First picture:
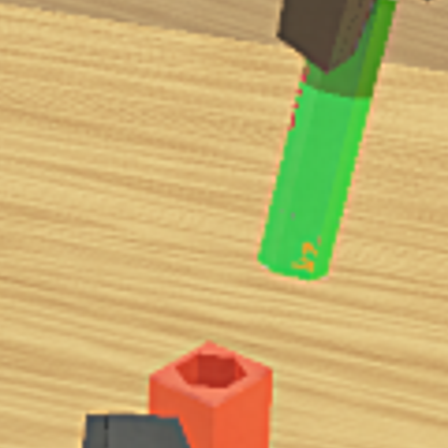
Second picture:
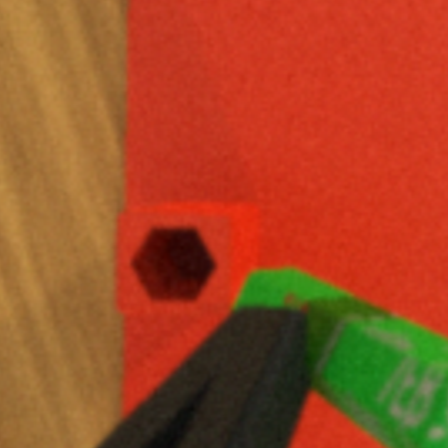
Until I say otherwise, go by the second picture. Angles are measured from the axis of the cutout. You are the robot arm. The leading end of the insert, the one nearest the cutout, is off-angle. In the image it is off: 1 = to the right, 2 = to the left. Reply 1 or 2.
2
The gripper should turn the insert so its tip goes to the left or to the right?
So the tip goes to the right.
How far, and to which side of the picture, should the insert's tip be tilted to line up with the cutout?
15° to the right
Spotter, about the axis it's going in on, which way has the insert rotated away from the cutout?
Counterclockwise
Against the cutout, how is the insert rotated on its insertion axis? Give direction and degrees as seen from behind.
Anticlockwise 4°
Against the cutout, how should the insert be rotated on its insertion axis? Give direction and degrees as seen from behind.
Clockwise 4°
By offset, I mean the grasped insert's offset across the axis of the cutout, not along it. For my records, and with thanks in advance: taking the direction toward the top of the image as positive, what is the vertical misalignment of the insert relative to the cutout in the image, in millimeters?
-4 mm
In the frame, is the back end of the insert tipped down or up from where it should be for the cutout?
down
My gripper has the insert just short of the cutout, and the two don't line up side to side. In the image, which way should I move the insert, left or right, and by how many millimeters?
Left, 12 mm
